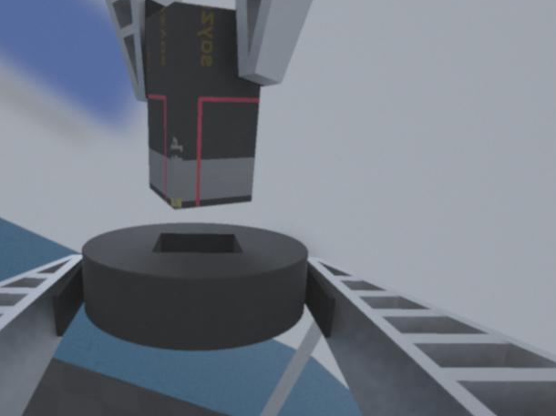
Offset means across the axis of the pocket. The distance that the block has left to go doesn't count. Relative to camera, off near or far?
Far
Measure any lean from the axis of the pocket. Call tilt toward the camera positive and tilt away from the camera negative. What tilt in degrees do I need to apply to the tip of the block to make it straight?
+10°
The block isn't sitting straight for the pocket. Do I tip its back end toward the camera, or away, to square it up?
Away
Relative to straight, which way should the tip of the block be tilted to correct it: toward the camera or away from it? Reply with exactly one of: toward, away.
toward
